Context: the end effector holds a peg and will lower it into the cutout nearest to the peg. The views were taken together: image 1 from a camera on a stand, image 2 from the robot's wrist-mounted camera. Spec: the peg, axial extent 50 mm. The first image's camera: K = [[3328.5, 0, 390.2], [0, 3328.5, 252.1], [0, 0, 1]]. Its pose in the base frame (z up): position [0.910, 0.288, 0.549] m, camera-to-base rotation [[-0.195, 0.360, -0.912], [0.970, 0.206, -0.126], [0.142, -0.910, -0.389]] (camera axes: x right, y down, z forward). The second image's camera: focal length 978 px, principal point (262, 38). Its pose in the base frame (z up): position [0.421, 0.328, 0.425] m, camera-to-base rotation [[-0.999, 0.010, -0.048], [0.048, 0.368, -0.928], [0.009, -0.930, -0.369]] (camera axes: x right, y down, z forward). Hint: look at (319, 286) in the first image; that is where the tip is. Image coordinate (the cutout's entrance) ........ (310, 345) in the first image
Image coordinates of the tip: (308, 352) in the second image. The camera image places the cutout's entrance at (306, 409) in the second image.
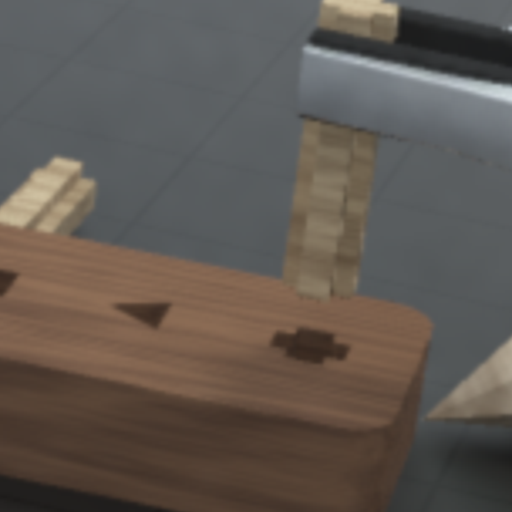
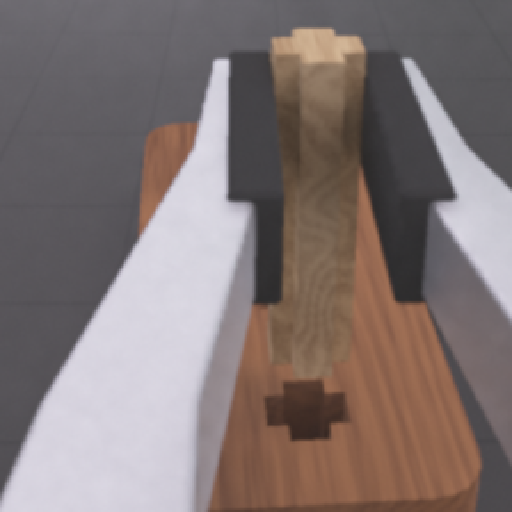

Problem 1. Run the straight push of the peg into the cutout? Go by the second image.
Yes. It's lined up and straight, so guide it straight in.

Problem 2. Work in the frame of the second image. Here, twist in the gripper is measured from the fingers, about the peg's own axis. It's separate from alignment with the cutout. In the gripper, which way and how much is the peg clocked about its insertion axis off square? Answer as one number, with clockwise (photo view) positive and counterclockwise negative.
-3°

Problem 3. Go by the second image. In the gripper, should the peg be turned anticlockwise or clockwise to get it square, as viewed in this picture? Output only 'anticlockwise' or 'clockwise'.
clockwise
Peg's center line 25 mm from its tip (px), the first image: (339, 148)
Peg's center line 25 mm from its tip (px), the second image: (312, 209)
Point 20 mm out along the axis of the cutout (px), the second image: (310, 302)
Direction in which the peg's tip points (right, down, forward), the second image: [-0.01, 0.93, 0.37]
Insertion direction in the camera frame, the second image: [-0.01, 0.93, 0.37]
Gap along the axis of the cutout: 0.011 m
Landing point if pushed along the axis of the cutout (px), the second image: (306, 409)
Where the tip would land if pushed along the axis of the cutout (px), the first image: (310, 345)
